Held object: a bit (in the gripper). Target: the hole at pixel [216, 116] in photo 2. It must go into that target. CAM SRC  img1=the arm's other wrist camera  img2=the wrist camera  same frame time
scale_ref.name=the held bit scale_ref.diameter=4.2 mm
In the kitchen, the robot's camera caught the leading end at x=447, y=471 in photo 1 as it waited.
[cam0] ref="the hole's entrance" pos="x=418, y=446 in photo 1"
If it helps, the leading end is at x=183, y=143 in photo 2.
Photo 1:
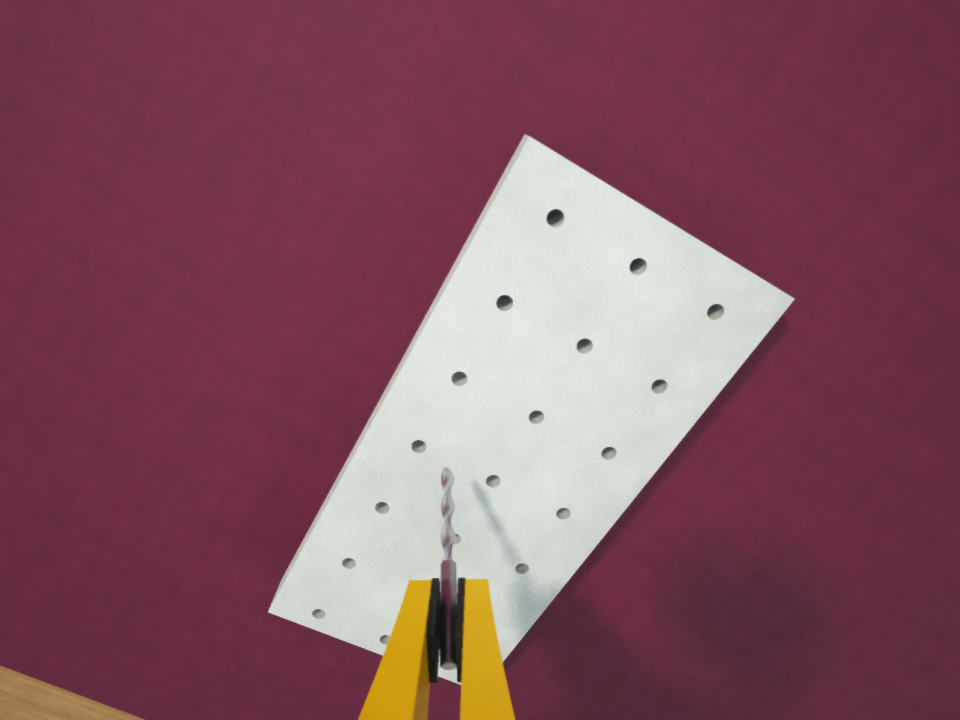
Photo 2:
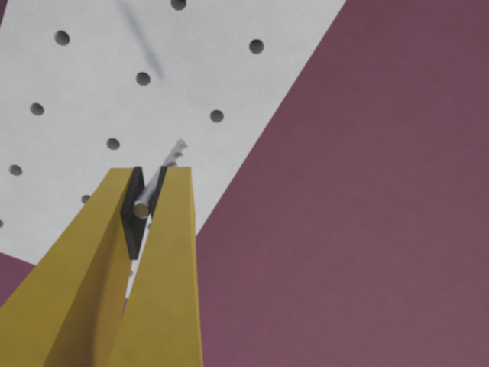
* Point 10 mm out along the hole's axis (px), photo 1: x=415, y=463
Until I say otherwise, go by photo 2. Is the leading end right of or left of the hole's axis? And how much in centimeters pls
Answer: Left, 1.01 cm
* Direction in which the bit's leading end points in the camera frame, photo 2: [0.03, -0.32, 0.95]
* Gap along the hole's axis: 1.78 cm
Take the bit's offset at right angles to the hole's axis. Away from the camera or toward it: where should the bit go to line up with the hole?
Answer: Toward it
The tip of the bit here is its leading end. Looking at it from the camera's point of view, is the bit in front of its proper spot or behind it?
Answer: behind
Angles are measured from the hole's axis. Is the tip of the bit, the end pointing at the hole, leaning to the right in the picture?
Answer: Yes
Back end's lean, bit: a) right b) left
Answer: b
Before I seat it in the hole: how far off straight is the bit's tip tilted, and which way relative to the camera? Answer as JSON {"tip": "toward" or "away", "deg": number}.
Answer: {"tip": "away", "deg": 12.3}
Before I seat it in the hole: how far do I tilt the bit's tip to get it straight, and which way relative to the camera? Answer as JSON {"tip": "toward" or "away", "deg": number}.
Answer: {"tip": "toward", "deg": 12.3}
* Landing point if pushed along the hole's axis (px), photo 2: x=187, y=121
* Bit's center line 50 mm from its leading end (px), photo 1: x=448, y=627
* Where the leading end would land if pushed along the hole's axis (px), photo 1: x=450, y=440
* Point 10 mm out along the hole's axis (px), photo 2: x=215, y=127
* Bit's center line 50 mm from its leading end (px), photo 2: x=150, y=195
